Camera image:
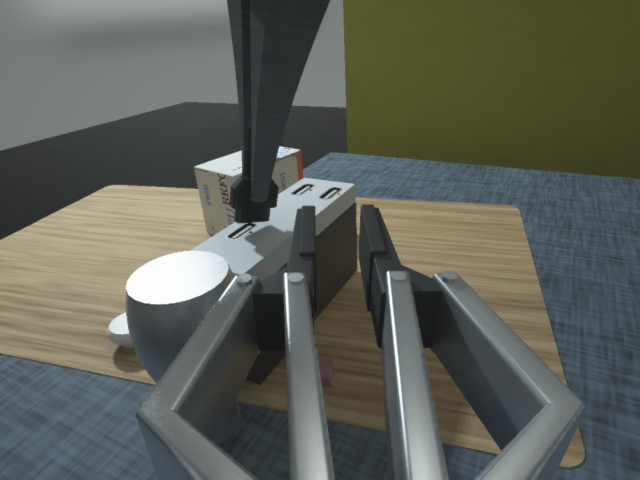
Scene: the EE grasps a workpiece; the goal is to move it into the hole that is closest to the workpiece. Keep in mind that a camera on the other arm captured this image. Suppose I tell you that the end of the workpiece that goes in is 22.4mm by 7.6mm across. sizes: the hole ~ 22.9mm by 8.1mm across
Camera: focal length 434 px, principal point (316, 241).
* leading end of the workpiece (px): (252, 220)
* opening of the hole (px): (241, 230)
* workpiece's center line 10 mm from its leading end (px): (253, 205)
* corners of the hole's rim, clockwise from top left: (225, 237), (247, 222), (257, 224), (235, 239)
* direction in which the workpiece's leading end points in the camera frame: [-0.15, 0.89, 0.43]
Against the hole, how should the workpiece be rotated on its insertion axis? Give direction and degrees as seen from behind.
Anticlockwise 31.7°
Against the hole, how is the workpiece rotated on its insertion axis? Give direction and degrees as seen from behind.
Clockwise 31.7°
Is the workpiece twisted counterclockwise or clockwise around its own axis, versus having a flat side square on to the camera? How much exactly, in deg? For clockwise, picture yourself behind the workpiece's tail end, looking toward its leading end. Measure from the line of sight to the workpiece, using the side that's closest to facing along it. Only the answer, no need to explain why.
counterclockwise, 24.5 degrees
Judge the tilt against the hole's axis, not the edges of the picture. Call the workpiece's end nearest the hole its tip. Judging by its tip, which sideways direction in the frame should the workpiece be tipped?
Right
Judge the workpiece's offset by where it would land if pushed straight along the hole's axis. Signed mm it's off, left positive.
-7 mm
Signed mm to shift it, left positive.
7 mm
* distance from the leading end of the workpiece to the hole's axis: 7 mm
